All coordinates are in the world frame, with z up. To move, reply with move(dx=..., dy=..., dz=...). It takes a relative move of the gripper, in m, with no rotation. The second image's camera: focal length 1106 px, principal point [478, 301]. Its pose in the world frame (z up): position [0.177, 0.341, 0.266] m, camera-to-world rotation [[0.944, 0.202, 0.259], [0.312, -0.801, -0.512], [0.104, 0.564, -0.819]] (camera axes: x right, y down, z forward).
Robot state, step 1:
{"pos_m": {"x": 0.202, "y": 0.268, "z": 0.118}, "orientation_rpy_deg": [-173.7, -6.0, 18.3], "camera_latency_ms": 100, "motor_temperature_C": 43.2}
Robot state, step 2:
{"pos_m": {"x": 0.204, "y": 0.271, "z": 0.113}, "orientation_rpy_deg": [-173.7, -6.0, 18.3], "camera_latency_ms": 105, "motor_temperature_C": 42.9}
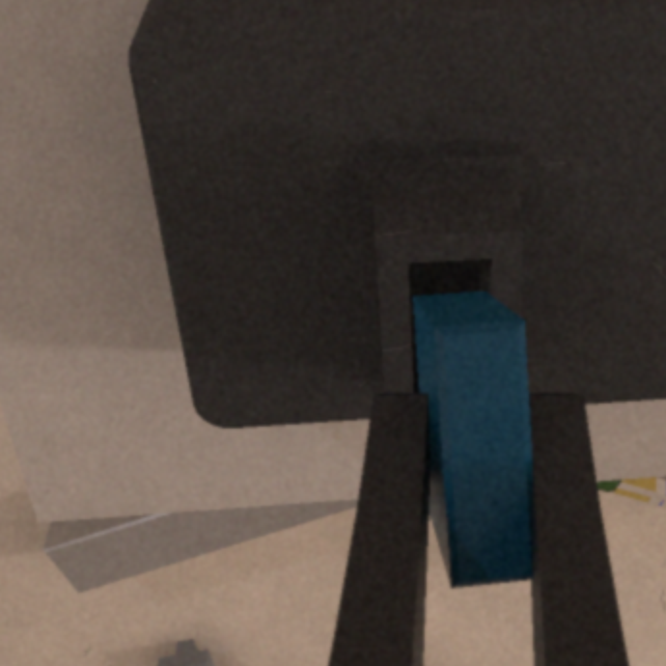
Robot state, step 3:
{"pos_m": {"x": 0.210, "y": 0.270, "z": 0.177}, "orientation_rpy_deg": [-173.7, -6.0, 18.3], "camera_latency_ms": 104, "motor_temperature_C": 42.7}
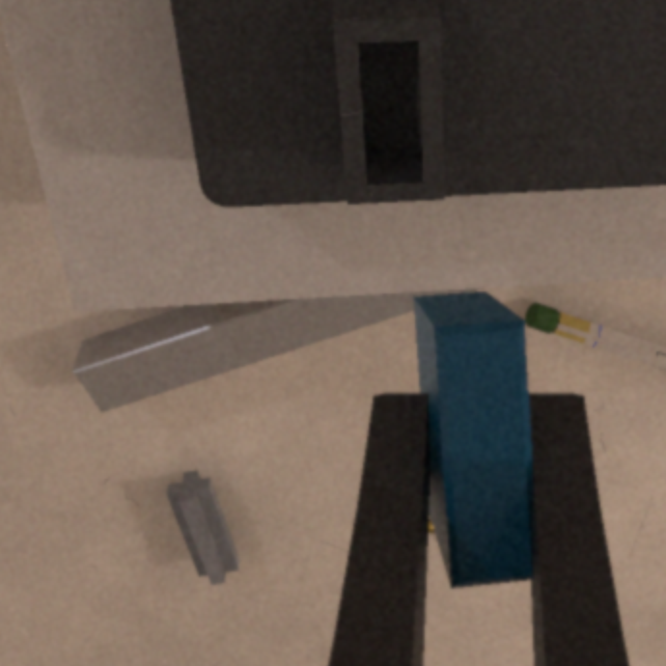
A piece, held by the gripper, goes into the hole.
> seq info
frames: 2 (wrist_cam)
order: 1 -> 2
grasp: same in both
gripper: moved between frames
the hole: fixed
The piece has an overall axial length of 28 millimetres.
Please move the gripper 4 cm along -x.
move(dx=-0.040, dy=0.000, dz=0.000)

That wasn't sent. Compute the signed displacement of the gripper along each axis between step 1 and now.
{"x": 0.008, "y": 0.002, "z": 0.059}

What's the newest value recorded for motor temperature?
42.7 C
